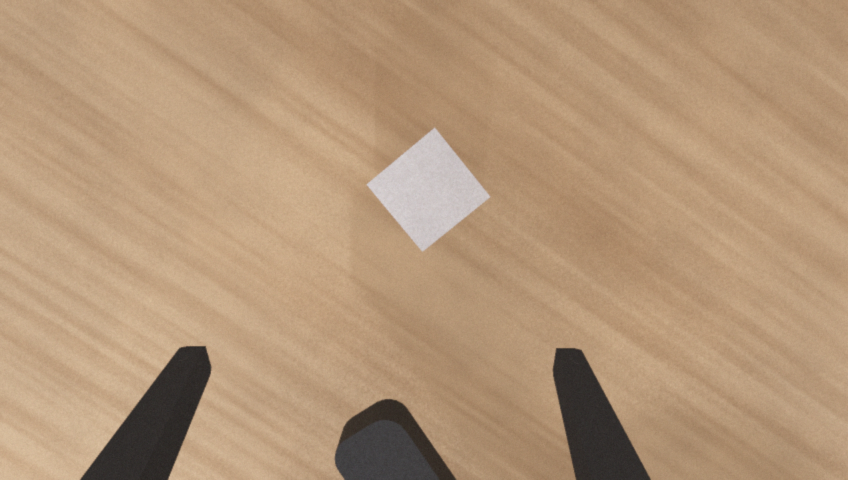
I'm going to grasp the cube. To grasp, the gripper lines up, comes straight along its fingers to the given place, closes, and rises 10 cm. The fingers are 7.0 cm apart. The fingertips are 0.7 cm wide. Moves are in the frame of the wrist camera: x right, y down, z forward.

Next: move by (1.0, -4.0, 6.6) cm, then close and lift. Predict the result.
It's held firmly, and lifts cleanly.
